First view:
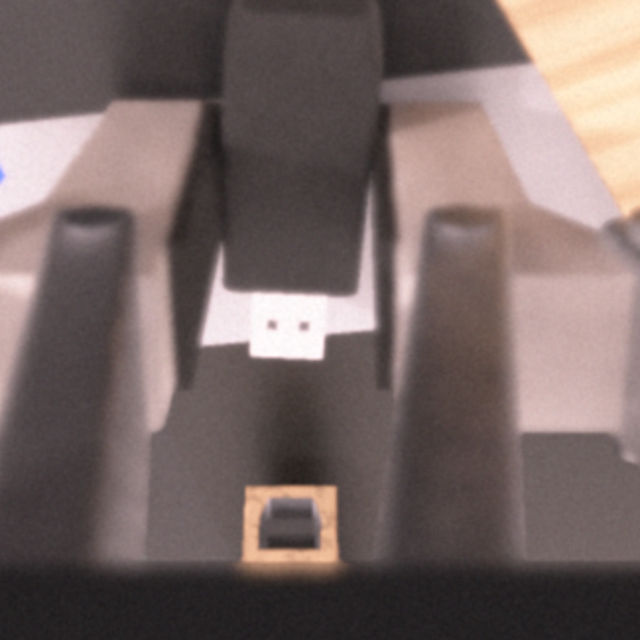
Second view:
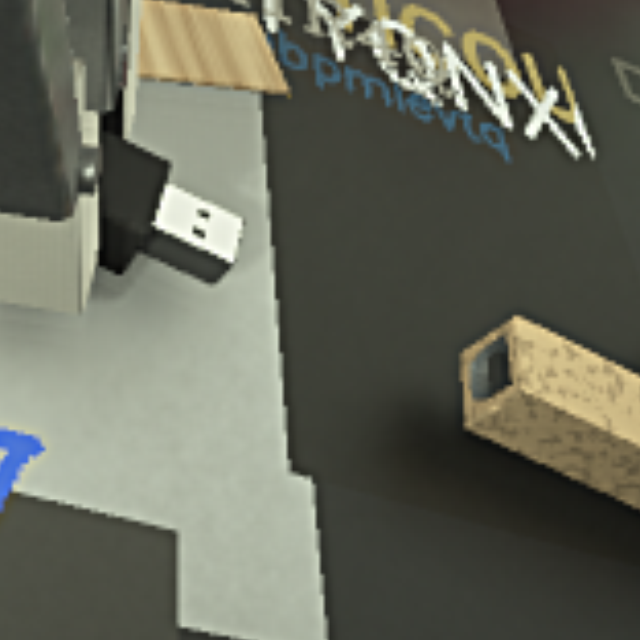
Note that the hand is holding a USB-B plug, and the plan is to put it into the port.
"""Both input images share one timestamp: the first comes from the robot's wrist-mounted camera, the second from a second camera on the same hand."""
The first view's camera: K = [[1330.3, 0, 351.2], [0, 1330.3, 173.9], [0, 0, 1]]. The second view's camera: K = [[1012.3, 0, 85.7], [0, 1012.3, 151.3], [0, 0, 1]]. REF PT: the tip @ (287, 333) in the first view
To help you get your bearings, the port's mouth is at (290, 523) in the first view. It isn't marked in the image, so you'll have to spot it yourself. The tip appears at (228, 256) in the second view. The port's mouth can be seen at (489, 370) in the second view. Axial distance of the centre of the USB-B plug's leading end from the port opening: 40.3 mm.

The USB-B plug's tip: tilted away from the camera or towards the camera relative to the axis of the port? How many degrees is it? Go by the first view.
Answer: Towards, 5 degrees
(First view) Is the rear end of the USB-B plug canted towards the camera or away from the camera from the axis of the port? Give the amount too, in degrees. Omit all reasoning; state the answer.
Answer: Away, 5 degrees
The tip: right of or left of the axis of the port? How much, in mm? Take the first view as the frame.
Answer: Right, 1.2 mm
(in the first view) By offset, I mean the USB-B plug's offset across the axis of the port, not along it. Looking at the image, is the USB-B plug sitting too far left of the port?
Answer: No
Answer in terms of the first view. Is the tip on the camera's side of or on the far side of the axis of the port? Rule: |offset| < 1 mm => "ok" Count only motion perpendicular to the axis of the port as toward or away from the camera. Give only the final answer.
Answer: Far side
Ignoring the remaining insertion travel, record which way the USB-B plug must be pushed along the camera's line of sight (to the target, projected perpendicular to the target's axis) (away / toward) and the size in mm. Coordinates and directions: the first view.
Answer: Toward, 2.9 mm
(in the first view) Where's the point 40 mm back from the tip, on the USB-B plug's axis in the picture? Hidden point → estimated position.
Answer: (303, 60)
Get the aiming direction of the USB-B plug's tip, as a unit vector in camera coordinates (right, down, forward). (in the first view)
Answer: [-0.07, 0.73, 0.68]
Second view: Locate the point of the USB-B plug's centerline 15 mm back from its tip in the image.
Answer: (128, 209)
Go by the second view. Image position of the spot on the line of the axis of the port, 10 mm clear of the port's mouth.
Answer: (429, 341)
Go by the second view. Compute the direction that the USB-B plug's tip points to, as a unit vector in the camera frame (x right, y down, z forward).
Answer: [0.90, 0.42, 0.05]
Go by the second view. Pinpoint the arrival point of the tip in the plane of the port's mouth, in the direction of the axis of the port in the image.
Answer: (474, 374)
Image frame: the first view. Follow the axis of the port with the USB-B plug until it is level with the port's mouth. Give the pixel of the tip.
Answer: (297, 503)
